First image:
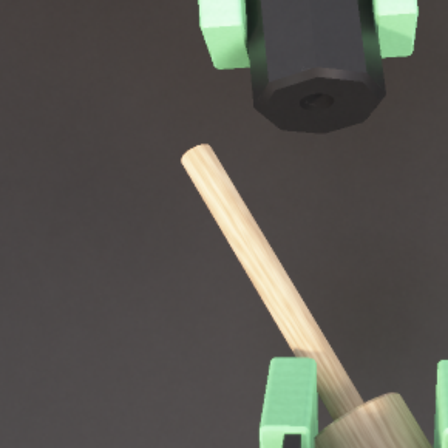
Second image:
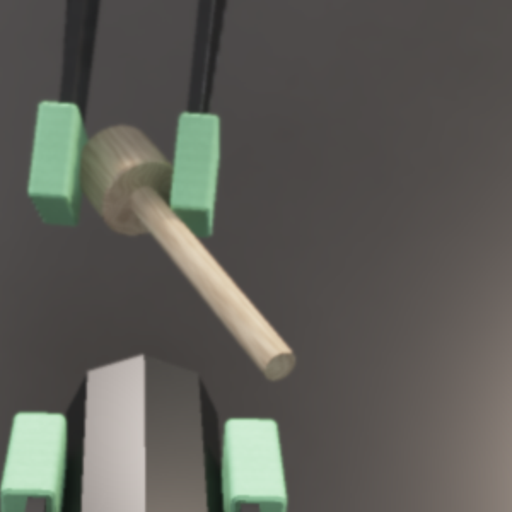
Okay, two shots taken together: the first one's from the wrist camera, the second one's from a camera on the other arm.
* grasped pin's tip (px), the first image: (196, 154)
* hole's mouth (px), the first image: (316, 102)
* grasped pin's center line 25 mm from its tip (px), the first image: (264, 269)
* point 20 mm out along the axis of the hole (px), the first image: (328, 203)
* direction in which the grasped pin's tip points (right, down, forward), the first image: [-0.51, -0.83, 0.22]
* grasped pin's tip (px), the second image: (280, 366)
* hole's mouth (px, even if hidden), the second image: (146, 399)
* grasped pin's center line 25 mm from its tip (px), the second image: (212, 283)
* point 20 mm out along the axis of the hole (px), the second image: (145, 321)
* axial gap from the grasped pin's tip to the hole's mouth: 8.2 mm
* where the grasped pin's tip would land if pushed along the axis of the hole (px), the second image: (284, 399)
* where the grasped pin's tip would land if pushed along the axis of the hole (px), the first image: (193, 113)

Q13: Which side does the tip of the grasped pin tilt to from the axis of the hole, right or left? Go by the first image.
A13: left

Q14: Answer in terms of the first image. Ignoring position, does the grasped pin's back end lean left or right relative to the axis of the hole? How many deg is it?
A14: 24° right

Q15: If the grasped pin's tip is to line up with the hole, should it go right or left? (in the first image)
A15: right

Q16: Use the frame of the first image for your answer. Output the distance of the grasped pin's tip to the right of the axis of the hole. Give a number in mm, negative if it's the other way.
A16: -22.3

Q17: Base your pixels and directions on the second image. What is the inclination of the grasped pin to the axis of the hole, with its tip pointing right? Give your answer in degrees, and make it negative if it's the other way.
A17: +24

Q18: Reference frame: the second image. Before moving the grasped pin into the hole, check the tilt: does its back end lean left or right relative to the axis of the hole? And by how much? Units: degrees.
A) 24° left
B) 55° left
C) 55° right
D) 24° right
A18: A
